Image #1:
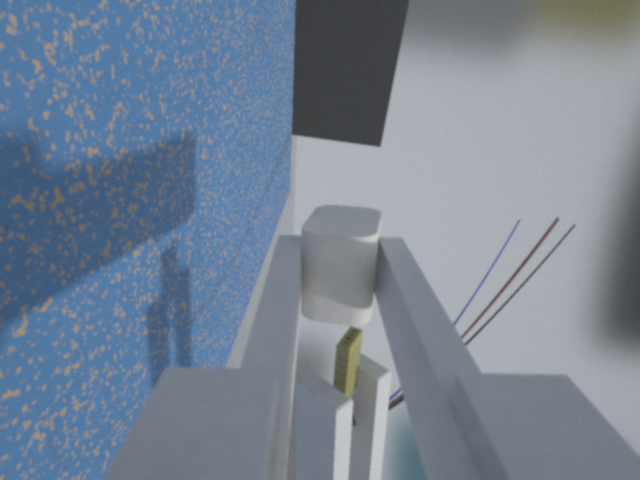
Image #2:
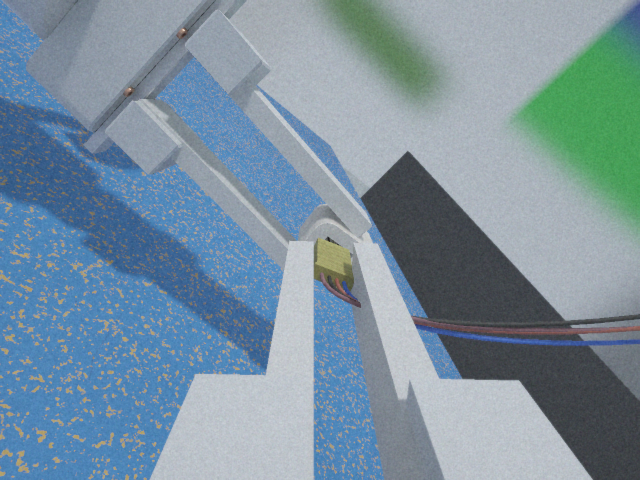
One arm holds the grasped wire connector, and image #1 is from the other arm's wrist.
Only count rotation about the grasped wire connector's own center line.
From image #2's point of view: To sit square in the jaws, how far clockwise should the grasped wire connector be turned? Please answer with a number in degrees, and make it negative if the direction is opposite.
-21
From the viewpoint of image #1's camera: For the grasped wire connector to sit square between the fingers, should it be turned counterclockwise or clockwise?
Clockwise
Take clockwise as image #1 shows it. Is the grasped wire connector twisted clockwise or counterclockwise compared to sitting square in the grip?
Counterclockwise
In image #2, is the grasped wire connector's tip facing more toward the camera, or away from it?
Away
